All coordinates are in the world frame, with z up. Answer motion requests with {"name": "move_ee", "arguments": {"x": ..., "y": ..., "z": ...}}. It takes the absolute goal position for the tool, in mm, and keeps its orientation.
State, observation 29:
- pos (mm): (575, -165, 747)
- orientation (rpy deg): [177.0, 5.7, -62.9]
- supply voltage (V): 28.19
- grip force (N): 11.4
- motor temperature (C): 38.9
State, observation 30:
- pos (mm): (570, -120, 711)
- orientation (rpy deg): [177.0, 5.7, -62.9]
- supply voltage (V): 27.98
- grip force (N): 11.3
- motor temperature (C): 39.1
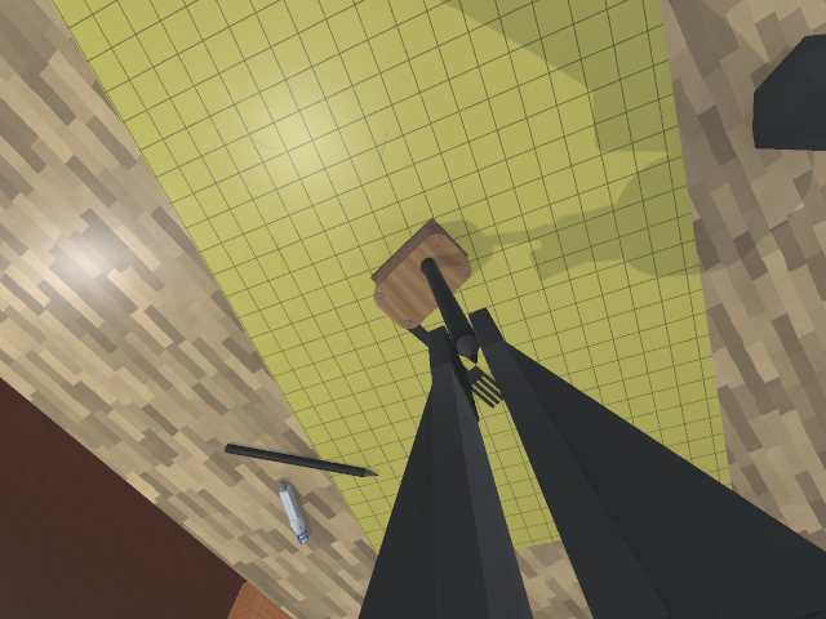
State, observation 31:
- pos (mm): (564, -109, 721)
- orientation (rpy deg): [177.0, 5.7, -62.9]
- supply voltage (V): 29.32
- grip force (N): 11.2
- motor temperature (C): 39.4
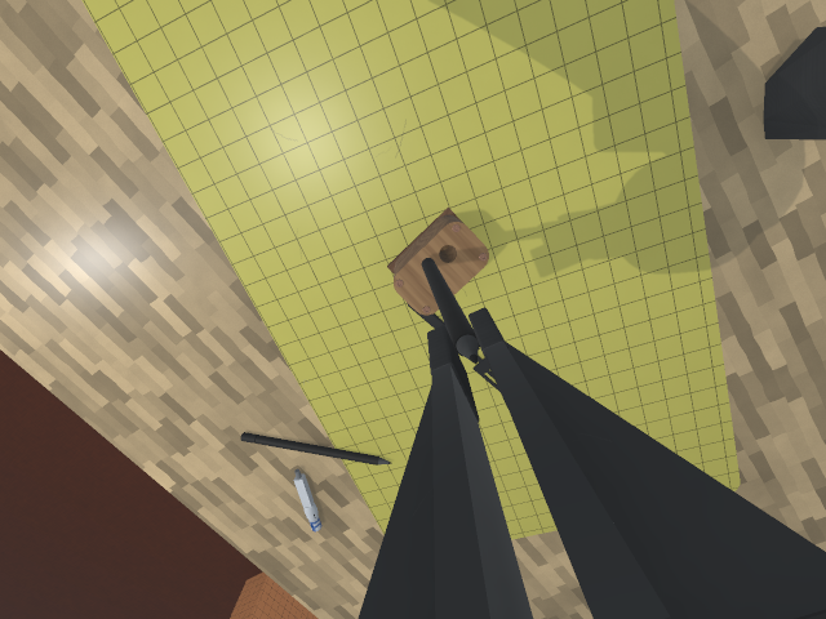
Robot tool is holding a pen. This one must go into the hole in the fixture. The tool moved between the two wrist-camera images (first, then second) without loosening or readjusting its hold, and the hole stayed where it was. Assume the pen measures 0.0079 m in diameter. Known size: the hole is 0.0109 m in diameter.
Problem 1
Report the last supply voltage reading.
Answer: 29.32 V
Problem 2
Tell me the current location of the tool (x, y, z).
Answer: (564, -109, 721)
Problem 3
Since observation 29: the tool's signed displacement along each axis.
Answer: (-11, 56, -26)
